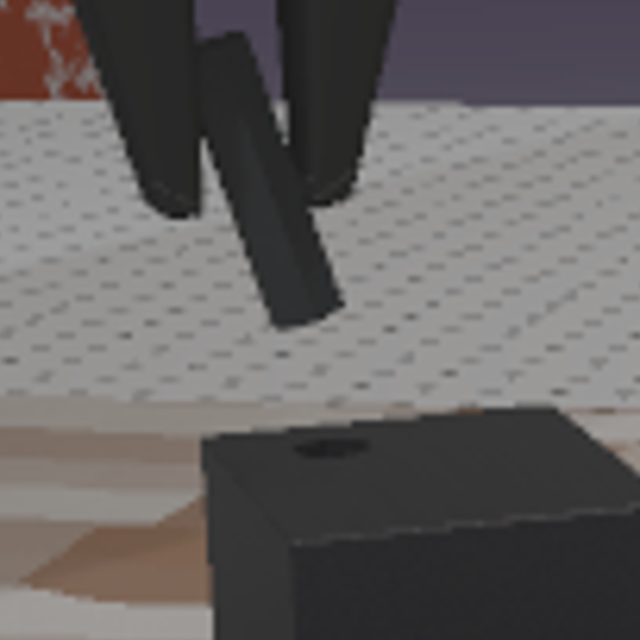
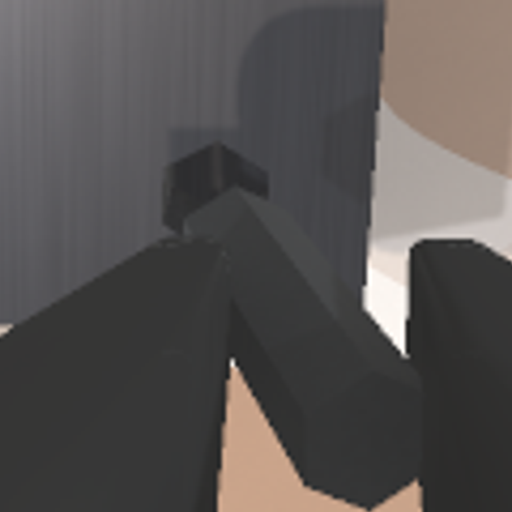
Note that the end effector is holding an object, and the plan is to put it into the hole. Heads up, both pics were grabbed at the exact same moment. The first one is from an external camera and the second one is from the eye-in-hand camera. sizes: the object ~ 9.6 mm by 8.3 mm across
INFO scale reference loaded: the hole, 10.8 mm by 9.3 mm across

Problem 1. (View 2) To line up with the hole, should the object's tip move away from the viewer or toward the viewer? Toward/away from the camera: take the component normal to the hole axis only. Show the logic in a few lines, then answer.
View 2: tip at [235, 243], hole at [215, 198]
View 1: tip at [308, 315], hole at [333, 447]
Let g be the gap along the axis, d the offset away from view 2's camera, and s the offset to the right in view 2
s ≈ 2.2 mm
In view 2 it looks 3.2 mm out along the axis: 0.33 g + 0.94 d - 0.02 s = 3.2
In view 1 it looks 15.9 mm out along the axis: 0.97 g + 0.22 d - 0.02 s = 15.9
Solving: g = 17.0 mm, d = -2.5 mm
Final answer: away

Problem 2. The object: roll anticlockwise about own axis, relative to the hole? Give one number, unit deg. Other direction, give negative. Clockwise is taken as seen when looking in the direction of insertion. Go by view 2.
+3

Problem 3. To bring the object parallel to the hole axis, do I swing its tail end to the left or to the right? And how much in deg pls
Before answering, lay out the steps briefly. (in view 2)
Tip at [235, 243]
30 mm back along its center line: [349, 409]
If it were straight, that would be at [212, 412]
The difference has a component of 135.1 px to the right
At about 16.08 px/mm, that's 135.1 / 16.08 = 8.4 mm
Its tail end leans asin(8.4 / 30) = 16° that way, so its tip points to the left
Final answer: left, 16 degrees

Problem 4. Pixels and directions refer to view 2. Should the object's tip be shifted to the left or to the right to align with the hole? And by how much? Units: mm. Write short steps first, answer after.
Tip at [235, 243], hole at [215, 198]
Gap along the axis ≈ 17.0 mm
Pushed straight in, it lands at [244, 176]
Its miss has a component of 25.3 px to the right
Scale that way ≈ 11.27 px/mm
Offset = 25.3 / 11.27 = 2.2 mm
Final answer: left, 2.2 mm

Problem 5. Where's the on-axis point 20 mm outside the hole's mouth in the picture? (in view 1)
[323, 286]

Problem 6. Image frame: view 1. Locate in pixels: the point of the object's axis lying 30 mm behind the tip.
[222, 80]

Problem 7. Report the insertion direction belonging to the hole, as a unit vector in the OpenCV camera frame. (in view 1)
[0.03, 0.96, 0.29]

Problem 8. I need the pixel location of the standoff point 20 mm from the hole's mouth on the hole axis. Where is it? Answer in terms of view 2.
[200, 281]

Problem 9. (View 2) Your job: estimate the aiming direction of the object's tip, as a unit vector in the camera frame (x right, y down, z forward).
[-0.32, -0.35, 0.88]

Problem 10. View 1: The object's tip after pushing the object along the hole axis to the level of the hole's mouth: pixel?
[316, 453]

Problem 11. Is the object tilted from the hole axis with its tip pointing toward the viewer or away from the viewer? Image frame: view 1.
away

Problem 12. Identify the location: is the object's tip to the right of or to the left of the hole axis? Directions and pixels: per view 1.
left

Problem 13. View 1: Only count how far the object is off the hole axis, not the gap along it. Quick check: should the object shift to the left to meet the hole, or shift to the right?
It should shift to the right.
